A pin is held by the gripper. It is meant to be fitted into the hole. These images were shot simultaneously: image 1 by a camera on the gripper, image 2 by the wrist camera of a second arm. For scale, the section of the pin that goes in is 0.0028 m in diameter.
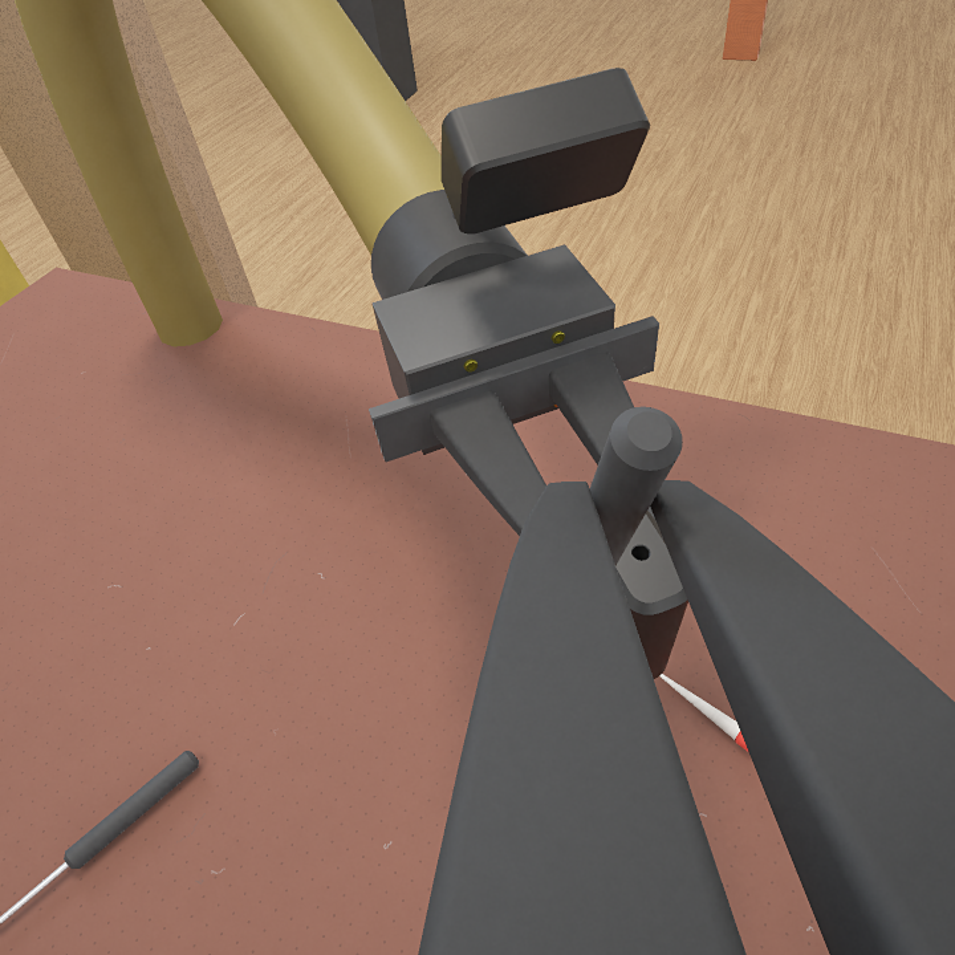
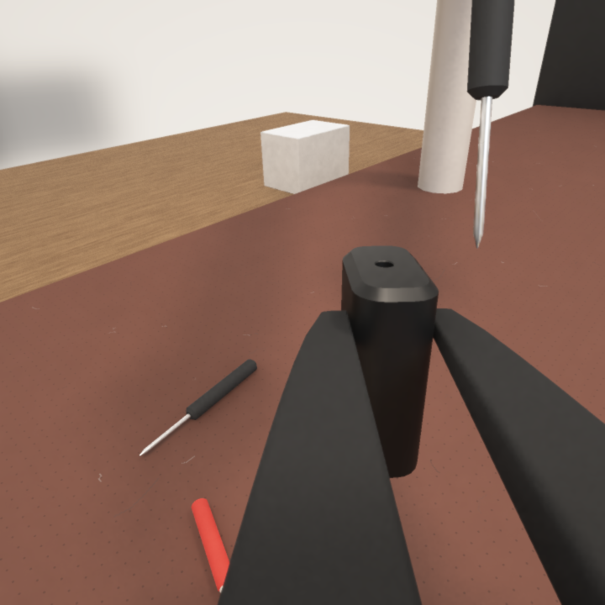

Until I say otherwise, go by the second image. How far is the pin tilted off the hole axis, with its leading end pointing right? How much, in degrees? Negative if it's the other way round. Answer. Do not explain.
4.0
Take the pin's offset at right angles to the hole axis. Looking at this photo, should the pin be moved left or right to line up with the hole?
It should be moved left.
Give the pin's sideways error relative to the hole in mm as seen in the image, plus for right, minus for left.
+23.9 mm
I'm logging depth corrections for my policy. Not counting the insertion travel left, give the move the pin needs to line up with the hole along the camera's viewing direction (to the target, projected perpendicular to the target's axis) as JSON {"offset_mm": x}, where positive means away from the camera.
{"offset_mm": -18.1}
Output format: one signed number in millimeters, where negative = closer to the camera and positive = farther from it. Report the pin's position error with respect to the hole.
18.1
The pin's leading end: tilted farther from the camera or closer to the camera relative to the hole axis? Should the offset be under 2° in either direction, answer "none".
Closer
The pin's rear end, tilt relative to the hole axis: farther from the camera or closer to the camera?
Farther
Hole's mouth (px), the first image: (640,552)
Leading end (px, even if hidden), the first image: (564,616)
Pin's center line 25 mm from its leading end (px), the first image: (576,590)
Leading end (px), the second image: (477,248)
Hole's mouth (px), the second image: (384,263)
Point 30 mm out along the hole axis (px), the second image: (392,144)
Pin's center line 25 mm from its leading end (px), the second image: (483,156)
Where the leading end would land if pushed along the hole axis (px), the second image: (476,250)
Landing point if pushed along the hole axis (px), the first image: (564,617)
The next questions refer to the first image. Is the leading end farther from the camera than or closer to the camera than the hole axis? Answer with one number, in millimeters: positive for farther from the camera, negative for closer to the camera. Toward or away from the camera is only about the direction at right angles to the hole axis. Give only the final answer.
-23.8
